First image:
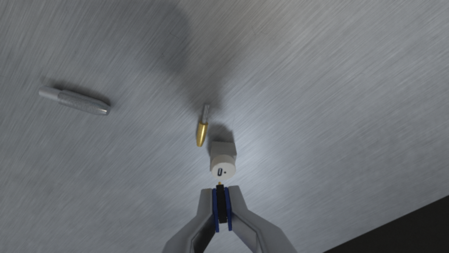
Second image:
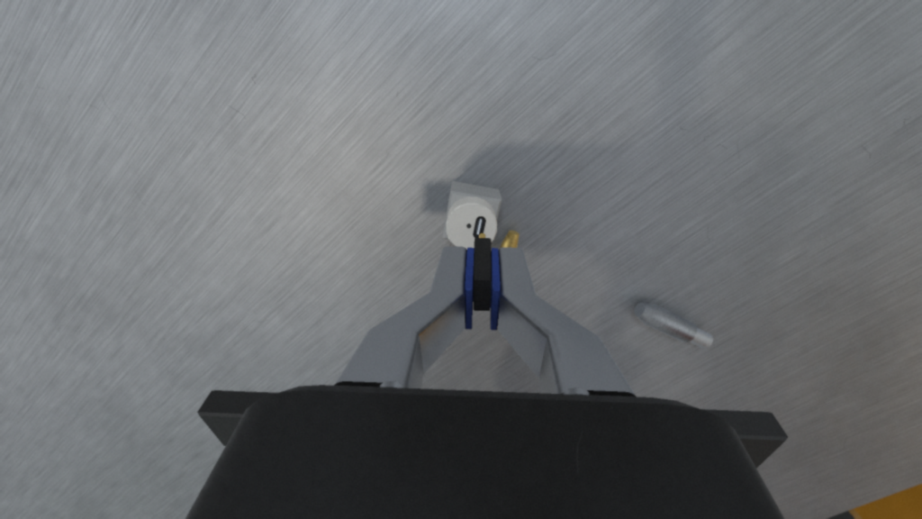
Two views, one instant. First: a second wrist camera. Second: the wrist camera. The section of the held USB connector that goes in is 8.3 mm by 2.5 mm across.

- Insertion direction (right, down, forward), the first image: [-0.06, -0.50, 0.86]
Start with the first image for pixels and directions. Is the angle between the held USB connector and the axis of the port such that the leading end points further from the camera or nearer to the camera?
Further
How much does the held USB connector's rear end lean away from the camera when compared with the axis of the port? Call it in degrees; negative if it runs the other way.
-12
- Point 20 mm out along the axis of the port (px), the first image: x=221, y=191
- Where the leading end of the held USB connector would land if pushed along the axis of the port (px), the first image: x=219, y=172
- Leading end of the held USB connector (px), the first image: x=219, y=185
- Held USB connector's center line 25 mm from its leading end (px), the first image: x=222, y=210
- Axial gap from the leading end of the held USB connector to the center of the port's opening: 15 mm
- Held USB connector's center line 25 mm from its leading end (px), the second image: x=482, y=286
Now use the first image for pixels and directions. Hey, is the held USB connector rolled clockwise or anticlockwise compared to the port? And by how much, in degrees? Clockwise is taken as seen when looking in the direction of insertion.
Anticlockwise, 10°
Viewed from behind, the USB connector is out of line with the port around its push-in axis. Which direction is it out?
Counterclockwise
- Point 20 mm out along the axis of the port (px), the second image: x=480, y=247
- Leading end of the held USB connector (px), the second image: x=482, y=242
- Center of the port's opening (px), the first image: x=220, y=172
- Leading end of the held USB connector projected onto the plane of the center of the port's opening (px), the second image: x=481, y=228
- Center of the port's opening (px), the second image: x=479, y=227
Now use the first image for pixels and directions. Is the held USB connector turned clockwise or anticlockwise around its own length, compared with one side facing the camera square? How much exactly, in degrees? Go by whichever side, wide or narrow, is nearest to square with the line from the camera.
Can't tell exactly from this view: somewhere between 20° clockwise and 13° anticlockwise. I'd look again from closer, or from another side.
